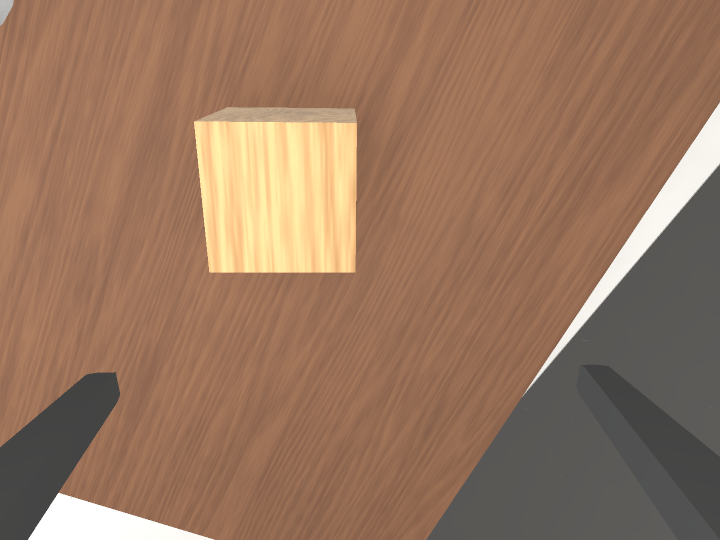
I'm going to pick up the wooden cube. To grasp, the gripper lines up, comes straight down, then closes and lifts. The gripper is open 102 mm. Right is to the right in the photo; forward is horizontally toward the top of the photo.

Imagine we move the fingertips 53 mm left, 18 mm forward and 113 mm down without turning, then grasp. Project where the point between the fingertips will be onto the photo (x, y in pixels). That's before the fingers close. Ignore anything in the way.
(218, 186)

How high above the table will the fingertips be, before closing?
36 mm

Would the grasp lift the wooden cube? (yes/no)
no
